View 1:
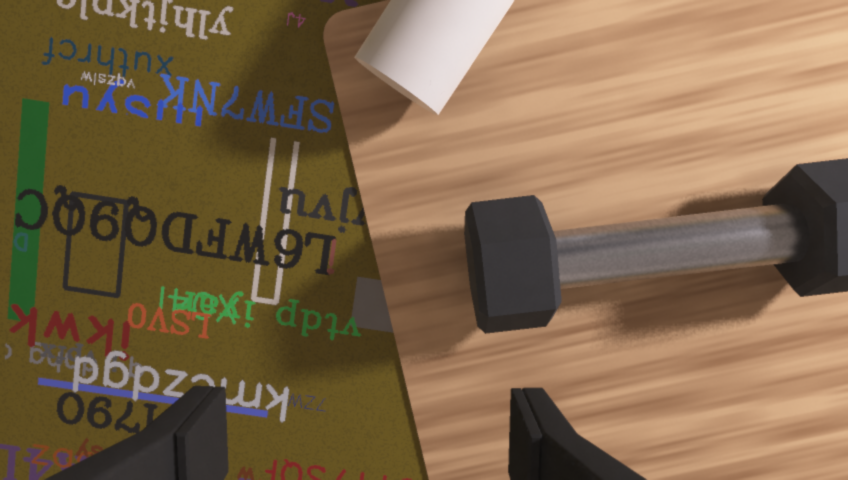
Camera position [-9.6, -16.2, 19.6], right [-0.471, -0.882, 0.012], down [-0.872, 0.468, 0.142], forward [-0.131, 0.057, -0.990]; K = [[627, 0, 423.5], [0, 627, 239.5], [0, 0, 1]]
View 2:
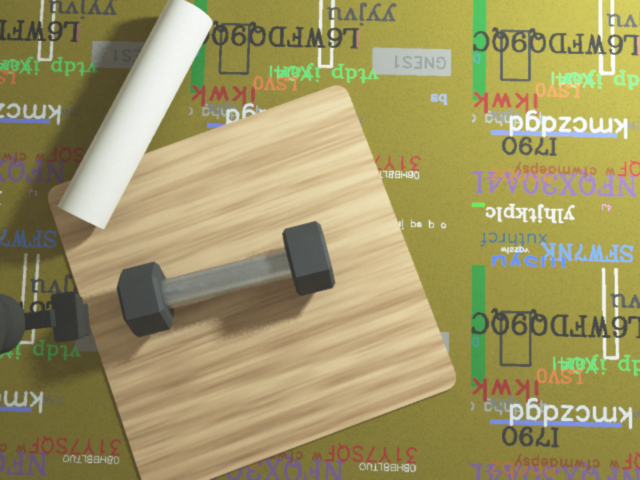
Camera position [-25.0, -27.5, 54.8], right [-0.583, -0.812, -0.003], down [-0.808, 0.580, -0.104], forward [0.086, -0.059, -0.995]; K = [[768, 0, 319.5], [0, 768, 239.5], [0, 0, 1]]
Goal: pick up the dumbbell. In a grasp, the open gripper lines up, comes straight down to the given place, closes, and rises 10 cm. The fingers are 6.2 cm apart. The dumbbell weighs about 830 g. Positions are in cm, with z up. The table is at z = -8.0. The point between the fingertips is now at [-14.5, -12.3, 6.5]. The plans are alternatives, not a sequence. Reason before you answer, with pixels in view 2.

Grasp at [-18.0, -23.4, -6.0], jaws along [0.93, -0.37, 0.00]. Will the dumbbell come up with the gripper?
Open fingertips: [219, 241] and [237, 317]
Their height above the table: 2.0 cm
Way in: clear.
The fingers overlap it by 1.6 cm from their tips.
Width at the pads: 2.3 cm
Once gripped, the pads press on it head-on.
Weight: about 830 g
Center of mass: [227, 278], 0.1 cm horizontally from the middle of where it's gripped
The pads can hold that.
Answer: Yes.

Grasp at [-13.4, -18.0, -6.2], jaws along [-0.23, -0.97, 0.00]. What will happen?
Open fingertips: [103, 286] and [176, 257]
Their height above the table: 1.8 cm
Way in: clear.
The fingers overlap it by 3.0 cm from their tips.
Width at the pads: 3.2 cm
Once gripped, the pads press on it about 5° from head-on.
Weight: about 830 g
Center of mass: [227, 278], 7.0 cm horizontally from the middle of where it's gripped
That's more twist than the pads can resist.
Answer: It swings in the fingers, since they grip too far from its center of mass.

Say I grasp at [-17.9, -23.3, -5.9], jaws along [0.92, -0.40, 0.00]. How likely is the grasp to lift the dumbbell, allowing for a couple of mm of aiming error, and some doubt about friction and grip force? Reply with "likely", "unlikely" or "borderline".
Open fingertips: [219, 241] and [234, 317]
Their height above the table: 2.1 cm
Way in: clear.
The fingers overlap it by 1.5 cm from their tips.
Width at the pads: 2.4 cm
Once gripped, the pads press on it head-on.
Weight: about 830 g
Center of mass: [227, 278], 0.1 cm horizontally from the middle of where it's gripped
The pads can hold that.
Answer: likely

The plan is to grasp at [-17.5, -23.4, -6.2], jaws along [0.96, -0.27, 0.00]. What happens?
Open fingertips: [212, 238] and [238, 311]
Their height above the table: 1.8 cm
Way in: clear.
The fingers overlap it by 1.8 cm from their tips.
Width at the pads: 2.5 cm
Once gripped, the pads press on it about 5° from head-on.
Weight: about 830 g
Center of mass: [227, 278], 0.1 cm horizontally from the middle of where it's gripped
The pads can hold that.
Answer: It's held firmly, and lifts cleanly.
